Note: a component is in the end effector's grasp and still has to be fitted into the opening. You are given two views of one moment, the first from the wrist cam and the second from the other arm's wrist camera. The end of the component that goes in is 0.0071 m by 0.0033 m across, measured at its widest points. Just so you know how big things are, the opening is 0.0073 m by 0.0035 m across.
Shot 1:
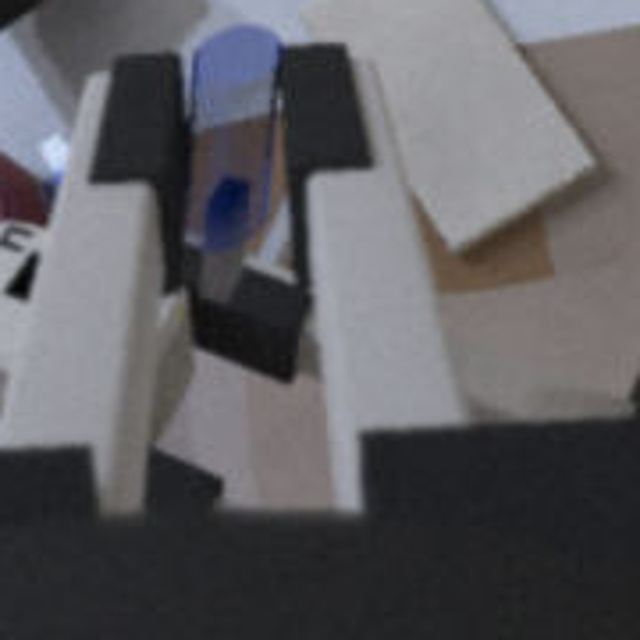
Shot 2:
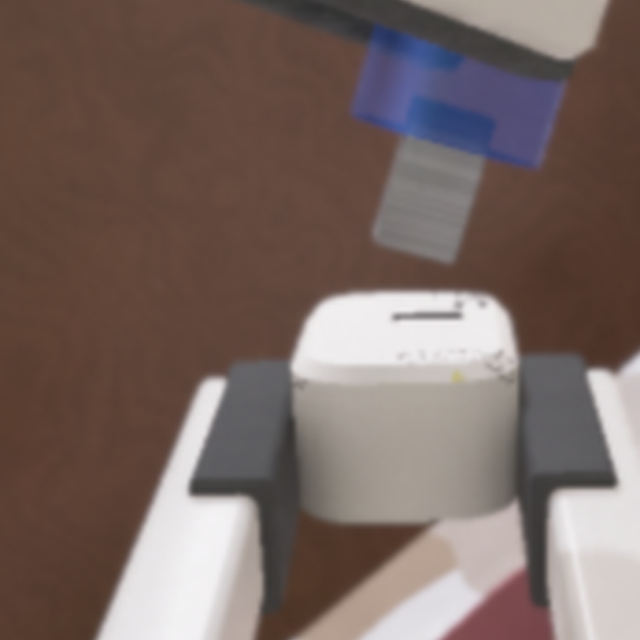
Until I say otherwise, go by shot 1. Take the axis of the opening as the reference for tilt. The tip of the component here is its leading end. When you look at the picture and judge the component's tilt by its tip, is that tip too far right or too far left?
The tip is too far left.

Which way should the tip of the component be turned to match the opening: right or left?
Right

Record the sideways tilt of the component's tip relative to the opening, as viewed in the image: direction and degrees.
Left, 10°

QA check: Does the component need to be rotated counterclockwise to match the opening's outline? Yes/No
No

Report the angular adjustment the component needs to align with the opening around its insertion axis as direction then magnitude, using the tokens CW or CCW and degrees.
CW 8

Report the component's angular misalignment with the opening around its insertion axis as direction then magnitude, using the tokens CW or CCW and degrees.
CCW 8

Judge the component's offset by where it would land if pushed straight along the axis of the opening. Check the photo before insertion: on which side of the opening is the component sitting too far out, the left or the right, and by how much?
The right, 23.7 mm

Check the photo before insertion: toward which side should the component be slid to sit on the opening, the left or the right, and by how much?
The left, 23.7 mm

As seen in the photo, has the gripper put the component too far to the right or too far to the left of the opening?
It has put it too far to the right.

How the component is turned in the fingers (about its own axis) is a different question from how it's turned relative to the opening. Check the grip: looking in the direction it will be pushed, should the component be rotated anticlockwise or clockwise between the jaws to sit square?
It should be rotated anticlockwise between the jaws.

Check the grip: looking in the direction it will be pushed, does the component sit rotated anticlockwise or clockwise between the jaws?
It sits rotated clockwise between the jaws.

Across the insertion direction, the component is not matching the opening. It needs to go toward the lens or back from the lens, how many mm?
Back from the lens, 18.4 mm.

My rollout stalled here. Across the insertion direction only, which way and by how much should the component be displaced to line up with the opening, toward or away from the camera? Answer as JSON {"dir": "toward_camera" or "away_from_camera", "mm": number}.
{"dir": "away_from_camera", "mm": 18.4}

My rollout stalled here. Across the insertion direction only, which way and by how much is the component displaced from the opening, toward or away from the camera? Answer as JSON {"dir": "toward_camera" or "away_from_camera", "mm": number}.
{"dir": "toward_camera", "mm": 18.4}

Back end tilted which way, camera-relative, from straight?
Away from the camera.

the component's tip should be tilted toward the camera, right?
no

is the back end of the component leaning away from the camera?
yes
